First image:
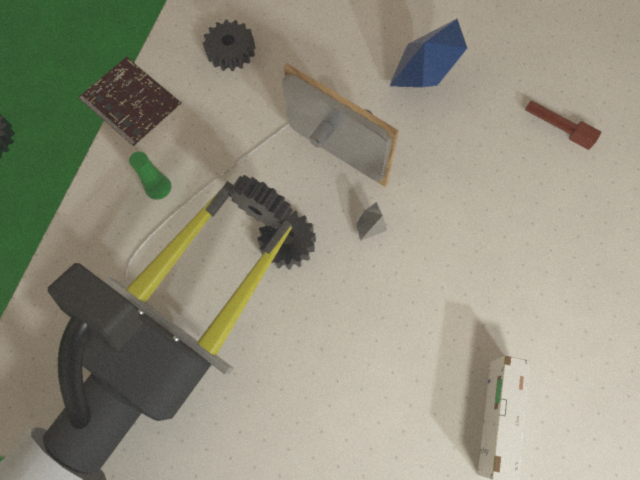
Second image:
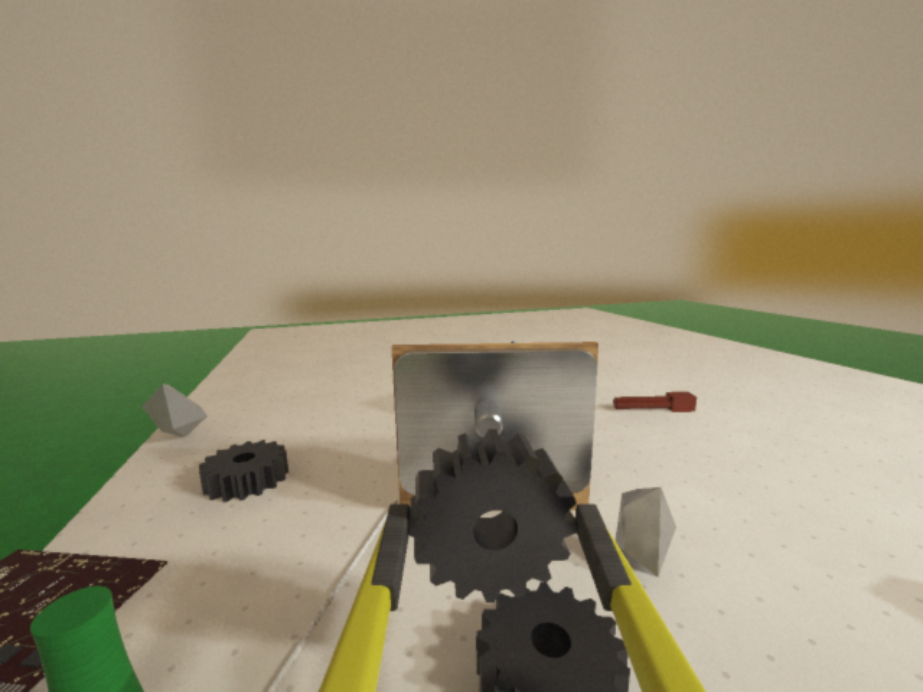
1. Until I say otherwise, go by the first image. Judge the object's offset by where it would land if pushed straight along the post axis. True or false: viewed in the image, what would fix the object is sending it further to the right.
True
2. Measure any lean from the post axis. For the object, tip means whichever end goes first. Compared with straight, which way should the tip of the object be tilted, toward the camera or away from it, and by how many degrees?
Toward the camera, 2°
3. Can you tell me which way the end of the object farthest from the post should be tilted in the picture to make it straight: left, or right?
Left
